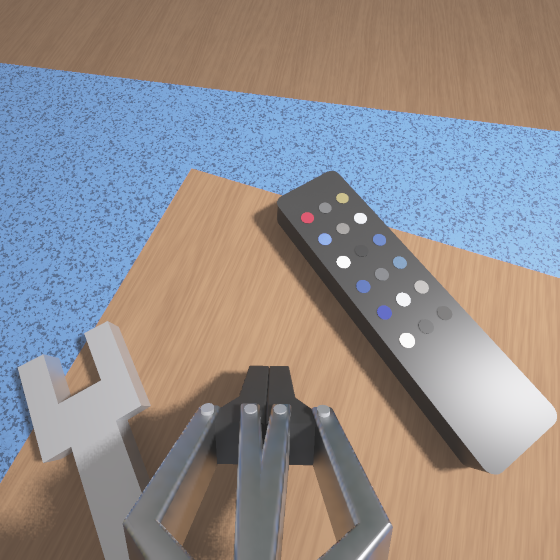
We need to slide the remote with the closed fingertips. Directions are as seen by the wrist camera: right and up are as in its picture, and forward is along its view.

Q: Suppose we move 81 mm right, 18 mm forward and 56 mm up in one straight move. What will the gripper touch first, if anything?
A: The remote

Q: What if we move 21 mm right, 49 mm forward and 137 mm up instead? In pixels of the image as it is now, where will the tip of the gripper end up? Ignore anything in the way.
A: (305, 133)
